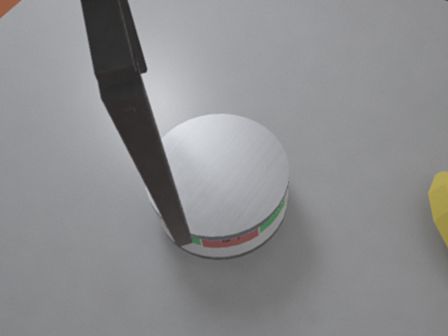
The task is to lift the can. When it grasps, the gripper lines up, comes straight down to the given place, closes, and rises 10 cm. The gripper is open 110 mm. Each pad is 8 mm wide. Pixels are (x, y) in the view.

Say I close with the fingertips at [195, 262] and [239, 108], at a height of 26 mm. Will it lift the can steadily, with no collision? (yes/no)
yes
